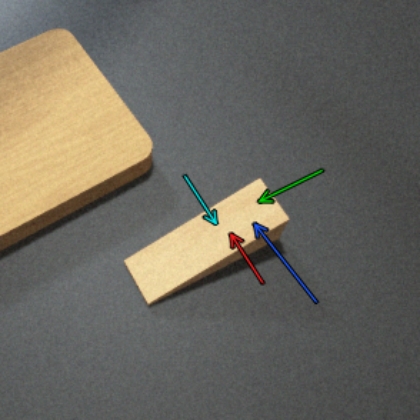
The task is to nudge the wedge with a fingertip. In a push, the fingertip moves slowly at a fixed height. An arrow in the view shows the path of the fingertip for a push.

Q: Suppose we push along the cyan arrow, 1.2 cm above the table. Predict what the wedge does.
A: It slides along with almost no turn.
